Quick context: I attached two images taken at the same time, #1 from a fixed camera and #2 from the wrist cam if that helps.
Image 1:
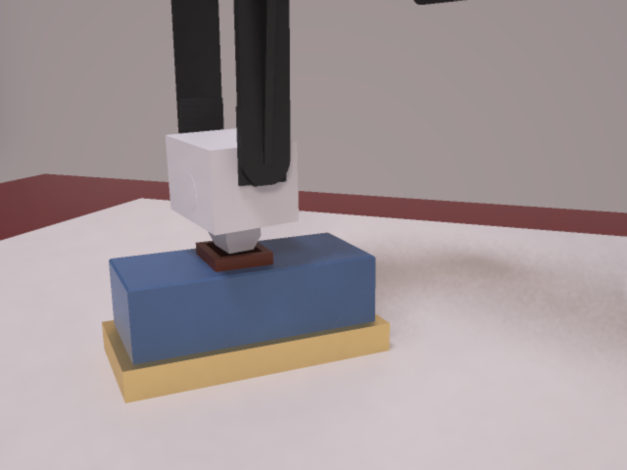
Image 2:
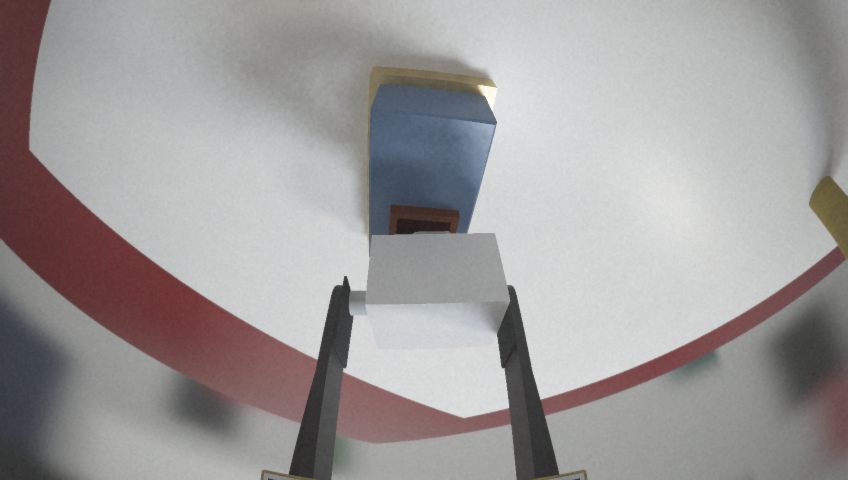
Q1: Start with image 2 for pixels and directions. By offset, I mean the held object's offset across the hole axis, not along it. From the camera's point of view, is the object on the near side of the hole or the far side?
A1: The far side.
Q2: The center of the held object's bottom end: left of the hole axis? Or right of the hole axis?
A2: right
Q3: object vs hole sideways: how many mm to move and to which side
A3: 5 mm, left
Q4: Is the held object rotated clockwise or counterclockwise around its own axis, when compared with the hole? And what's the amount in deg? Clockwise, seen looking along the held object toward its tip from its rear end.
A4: counterclockwise, 6°
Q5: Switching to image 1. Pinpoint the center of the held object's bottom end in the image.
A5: (234, 246)
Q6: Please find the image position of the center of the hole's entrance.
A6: (233, 247)
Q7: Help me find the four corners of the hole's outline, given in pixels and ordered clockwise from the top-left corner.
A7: (204, 243), (244, 238), (262, 251), (220, 257)
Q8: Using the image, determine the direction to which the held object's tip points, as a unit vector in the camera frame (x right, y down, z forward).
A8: [0.02, 0.96, 0.28]
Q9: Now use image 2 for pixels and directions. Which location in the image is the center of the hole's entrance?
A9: (422, 235)
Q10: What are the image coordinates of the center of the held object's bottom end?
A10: (431, 239)
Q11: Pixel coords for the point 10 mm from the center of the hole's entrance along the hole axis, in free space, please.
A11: (421, 250)
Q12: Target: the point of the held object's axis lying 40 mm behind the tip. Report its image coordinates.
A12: (435, 311)
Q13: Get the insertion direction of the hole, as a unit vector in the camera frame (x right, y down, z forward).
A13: [0.00, -0.71, 0.70]
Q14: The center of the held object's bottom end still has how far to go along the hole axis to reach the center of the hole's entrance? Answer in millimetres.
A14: 2 mm
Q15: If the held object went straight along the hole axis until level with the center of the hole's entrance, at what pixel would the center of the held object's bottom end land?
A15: (431, 237)
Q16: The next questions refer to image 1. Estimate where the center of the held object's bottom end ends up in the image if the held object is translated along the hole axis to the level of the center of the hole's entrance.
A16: (234, 250)
